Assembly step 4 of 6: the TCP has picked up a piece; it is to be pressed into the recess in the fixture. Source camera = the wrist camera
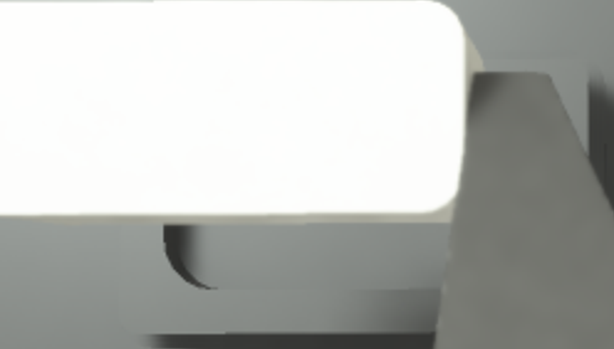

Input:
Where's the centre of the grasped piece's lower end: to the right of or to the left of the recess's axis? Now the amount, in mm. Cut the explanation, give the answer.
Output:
0 mm
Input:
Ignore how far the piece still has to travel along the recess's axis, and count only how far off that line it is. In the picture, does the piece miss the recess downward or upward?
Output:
It misses upward in the picture.
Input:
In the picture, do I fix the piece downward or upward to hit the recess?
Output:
Fix it downward in the picture.
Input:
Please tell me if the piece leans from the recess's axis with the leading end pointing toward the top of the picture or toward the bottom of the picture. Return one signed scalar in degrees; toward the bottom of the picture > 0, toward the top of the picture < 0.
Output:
0
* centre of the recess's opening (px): [355, 195]
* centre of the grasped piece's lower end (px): [258, 130]
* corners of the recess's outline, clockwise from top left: [166, 102], [545, 101], [545, 288], [162, 290]
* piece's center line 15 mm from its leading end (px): [222, 114]
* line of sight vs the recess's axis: 8°
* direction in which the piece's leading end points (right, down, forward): [-0.01, 0.11, 0.99]
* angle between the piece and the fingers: 37°
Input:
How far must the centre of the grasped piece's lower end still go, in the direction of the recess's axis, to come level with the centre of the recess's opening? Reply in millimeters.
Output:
Hard to tell when looking along the axis: probably 49 to 73 mm. A look from the side would settle it.
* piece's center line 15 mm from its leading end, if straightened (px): [223, 114]
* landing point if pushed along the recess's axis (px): [355, 174]
